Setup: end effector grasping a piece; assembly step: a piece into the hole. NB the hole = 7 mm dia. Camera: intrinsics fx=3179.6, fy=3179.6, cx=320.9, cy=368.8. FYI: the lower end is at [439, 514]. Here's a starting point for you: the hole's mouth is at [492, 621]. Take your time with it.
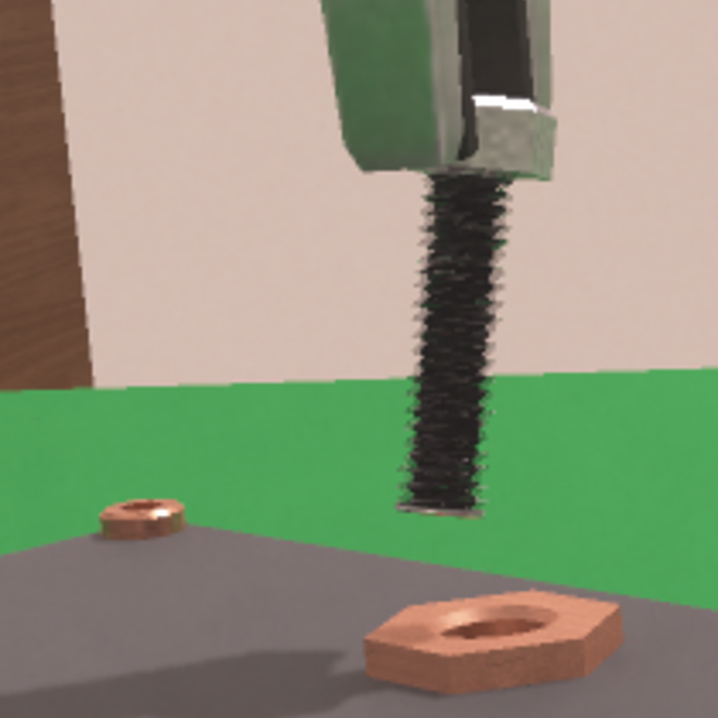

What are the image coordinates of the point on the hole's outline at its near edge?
[494, 634]
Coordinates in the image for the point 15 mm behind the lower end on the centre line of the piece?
[460, 276]
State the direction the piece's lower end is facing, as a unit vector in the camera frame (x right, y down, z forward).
[-0.09, 1.00, 0.00]
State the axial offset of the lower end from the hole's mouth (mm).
7.2
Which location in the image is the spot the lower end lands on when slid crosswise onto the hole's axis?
[482, 511]
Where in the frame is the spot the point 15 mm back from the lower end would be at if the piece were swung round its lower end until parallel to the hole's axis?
[417, 278]
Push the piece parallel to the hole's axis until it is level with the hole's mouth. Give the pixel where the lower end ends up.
[450, 624]
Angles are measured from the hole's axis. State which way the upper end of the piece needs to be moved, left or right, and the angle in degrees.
Left, 10.3 degrees
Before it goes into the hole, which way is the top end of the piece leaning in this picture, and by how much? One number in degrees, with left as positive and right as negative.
-10.3°
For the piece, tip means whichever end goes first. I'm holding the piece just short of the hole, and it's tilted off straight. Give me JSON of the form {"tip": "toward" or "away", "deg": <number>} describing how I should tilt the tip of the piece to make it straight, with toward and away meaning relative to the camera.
{"tip": "away", "deg": 9.2}
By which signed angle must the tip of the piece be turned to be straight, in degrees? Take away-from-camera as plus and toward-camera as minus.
+9.2°
